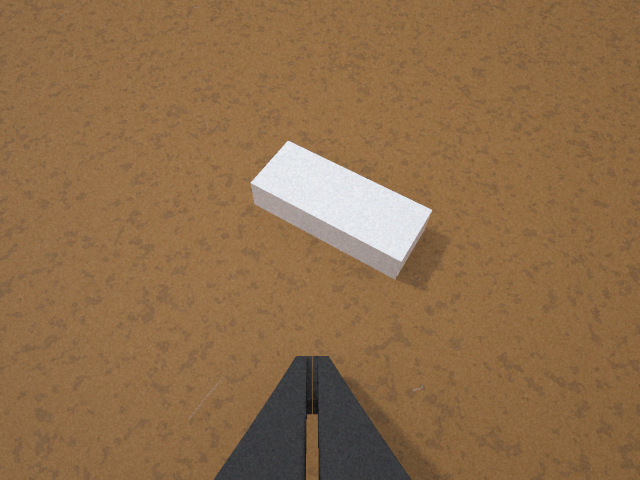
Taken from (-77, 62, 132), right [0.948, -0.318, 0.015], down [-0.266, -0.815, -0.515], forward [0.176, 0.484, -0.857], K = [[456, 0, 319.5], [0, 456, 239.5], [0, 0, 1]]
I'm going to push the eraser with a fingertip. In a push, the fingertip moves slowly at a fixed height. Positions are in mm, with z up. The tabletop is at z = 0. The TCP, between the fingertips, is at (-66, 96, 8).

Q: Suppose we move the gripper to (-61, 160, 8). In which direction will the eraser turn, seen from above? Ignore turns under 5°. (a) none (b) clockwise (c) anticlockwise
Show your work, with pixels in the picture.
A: The push goes from (312, 362) to (266, 181).
In the picture, it goes mostly up.
The center of mass is at (339, 207).
The push's line passes left of the center of mass.
Pushing up, left of the center of mass, turns it clockwise.
Answer: b

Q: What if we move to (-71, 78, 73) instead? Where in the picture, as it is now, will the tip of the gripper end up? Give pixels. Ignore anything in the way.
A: (313, 367)

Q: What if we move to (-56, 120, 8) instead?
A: (318, 276)
